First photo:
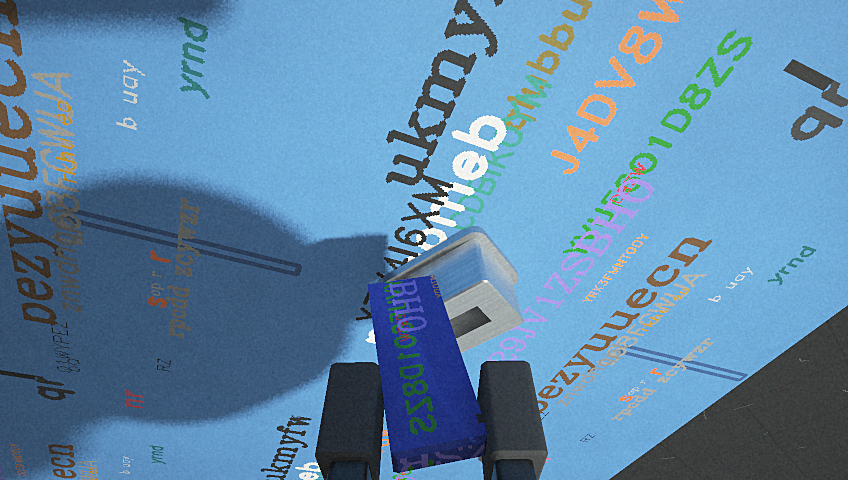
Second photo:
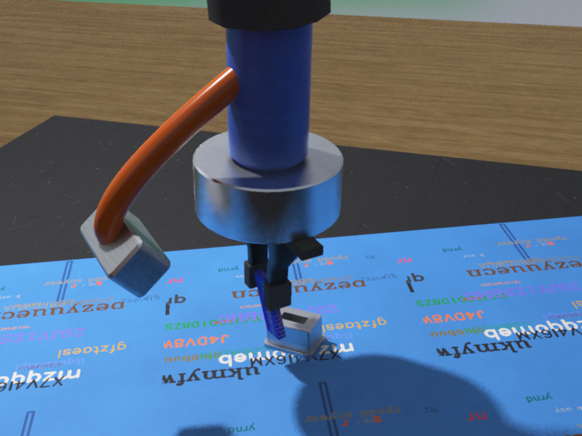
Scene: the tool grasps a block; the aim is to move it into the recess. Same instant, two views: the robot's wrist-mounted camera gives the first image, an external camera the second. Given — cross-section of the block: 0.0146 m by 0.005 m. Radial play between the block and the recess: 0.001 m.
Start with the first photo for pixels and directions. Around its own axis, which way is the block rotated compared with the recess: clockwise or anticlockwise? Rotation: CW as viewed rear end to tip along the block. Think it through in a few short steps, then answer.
Across its tip, its midline runs from (371, 290) to (430, 282)
Matched to the recess, that would run from (378, 302) to (424, 269)
So it's rolled about 35° clockwise
Answer: clockwise

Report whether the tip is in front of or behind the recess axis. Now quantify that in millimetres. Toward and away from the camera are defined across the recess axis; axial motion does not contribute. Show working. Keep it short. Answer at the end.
The first photo: tip at (401, 286), recess at (456, 327)
The second photo: tip at (276, 334), recess at (293, 317)
Let g be the gap along the axis, d the offset away from the first photo's camera, and s the offset to the right in the first photo
s ≈ -12.1 mm
In the first photo it looks -10.4 mm out along the axis: 0.77 g + 0.64 d + 0.04 s = -10.4
In the second photo it looks -10.4 mm across the axis (right is positive): 0.86 d - 0.52 s = -10.4
Solving: g = 3.3 mm, d = -19.4 mm
Answer: in front, 19.4 mm

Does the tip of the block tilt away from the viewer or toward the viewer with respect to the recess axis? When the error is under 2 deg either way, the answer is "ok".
away
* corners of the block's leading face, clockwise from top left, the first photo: (371, 284), (430, 276), (430, 288), (372, 296)
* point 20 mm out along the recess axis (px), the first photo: (466, 398)
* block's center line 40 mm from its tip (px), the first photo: (440, 452)
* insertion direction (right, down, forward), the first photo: [-0.05, -0.63, 0.78]
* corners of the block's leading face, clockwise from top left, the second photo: (269, 331), (274, 328), (284, 337), (279, 339)
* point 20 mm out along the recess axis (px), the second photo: (292, 290)
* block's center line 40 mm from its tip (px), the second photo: (263, 274)
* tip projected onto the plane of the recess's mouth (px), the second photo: (276, 338)
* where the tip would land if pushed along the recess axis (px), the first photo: (401, 276)
